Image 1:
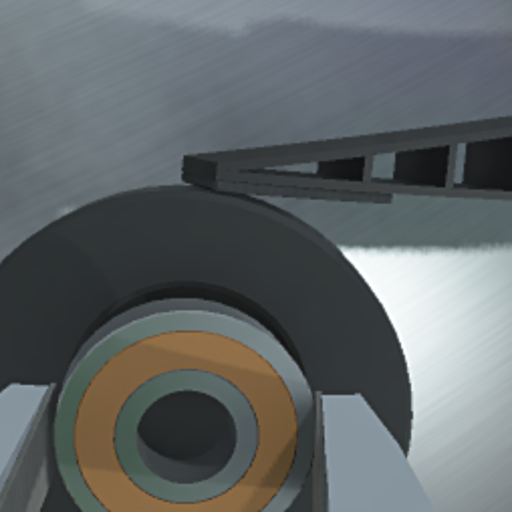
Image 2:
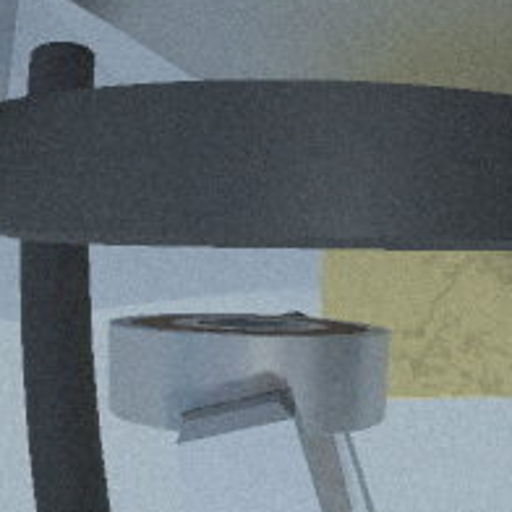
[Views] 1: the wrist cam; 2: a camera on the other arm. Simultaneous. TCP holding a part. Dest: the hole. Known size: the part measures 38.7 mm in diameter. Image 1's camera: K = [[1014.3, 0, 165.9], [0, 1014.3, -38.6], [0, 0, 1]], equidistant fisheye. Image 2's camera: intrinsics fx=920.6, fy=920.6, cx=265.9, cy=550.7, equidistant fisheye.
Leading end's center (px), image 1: (181, 416)
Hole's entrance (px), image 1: (185, 397)
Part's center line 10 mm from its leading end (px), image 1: (185, 433)
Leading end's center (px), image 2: (250, 323)
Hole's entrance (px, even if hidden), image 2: (257, 218)
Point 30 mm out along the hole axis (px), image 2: (257, 429)
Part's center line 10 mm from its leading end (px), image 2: (247, 394)
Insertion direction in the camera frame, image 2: [0.01, -0.91, -0.42]
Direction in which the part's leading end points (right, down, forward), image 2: [0.04, -0.95, -0.32]
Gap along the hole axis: 14.6 mm
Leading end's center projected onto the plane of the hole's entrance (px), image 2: (250, 218)
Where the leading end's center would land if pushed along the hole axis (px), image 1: (186, 392)
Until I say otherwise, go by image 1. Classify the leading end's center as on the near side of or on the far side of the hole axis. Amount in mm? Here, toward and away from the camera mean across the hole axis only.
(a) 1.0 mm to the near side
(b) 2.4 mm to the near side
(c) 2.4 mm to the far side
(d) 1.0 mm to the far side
a
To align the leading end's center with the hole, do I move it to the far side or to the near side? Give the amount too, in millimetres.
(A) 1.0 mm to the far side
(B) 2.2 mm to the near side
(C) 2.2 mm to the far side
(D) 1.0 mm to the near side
A
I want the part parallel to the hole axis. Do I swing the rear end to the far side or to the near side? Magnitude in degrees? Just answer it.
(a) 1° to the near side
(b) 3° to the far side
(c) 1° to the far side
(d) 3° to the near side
b
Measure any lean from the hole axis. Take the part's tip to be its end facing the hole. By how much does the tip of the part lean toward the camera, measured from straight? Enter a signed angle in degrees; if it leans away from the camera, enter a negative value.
-3°
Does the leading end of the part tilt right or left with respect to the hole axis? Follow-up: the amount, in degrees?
Left, 6°
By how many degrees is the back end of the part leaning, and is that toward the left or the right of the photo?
6°, toward the right.
